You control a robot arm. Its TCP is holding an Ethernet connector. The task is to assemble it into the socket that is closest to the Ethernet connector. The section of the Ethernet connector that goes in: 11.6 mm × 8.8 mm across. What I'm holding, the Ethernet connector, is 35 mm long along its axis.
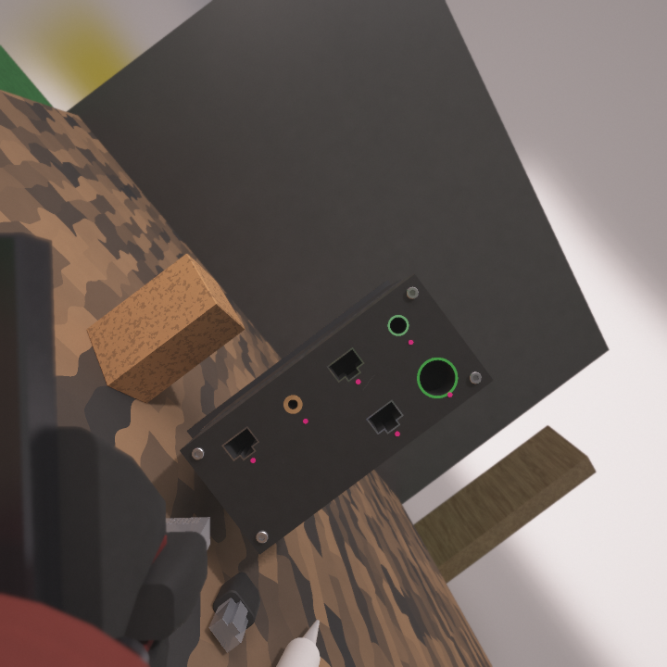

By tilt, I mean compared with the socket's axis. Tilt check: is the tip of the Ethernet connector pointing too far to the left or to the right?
left

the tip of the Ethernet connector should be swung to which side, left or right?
right

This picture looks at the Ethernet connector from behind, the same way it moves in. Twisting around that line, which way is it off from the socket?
Clockwise.

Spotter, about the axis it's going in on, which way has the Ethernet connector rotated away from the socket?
Clockwise

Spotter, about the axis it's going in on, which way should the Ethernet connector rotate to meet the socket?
Counterclockwise

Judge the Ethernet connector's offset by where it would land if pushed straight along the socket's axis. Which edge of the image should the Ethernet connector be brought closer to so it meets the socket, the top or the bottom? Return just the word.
top

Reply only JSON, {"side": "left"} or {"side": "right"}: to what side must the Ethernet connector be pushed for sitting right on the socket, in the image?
{"side": "left"}

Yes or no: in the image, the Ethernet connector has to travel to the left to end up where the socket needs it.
Yes

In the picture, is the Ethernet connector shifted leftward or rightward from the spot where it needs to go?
It's shifted rightward.
